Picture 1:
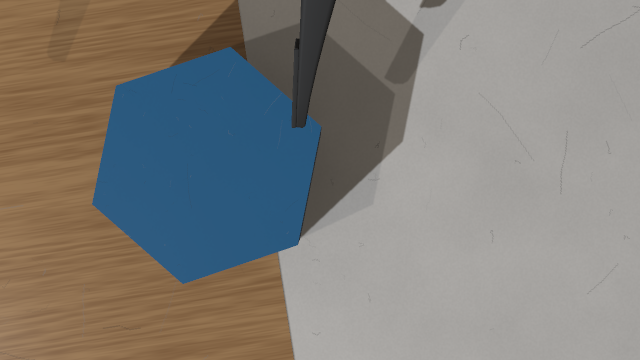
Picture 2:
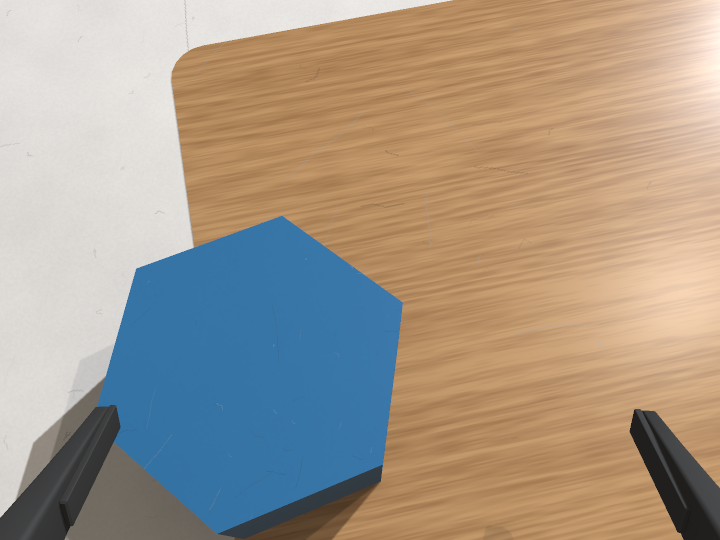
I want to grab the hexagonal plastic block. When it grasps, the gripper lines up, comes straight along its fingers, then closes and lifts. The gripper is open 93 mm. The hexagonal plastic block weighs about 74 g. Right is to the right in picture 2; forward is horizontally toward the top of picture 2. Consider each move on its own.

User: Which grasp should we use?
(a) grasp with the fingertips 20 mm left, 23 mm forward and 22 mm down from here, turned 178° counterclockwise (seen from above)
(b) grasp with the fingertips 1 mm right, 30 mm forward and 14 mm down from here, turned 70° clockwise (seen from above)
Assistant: (a)
